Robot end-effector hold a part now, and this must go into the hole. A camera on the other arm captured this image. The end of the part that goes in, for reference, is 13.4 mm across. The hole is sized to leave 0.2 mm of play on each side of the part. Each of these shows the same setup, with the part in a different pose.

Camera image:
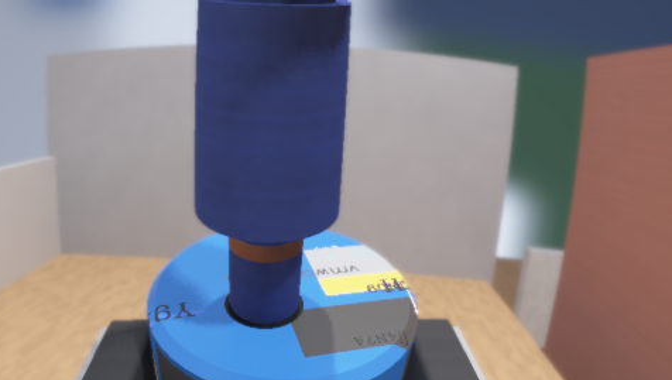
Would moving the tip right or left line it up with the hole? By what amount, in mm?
0.0 mm
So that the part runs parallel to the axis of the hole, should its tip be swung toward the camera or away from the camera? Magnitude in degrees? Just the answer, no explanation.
0°
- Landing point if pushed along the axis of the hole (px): [264, 303]

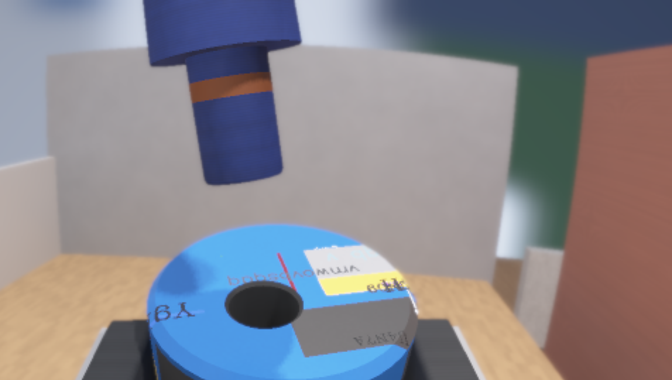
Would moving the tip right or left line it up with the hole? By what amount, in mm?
Right, 3.9 mm
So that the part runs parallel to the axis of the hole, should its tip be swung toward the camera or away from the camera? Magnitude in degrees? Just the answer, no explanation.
Away, 16°
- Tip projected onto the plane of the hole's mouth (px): [244, 301]
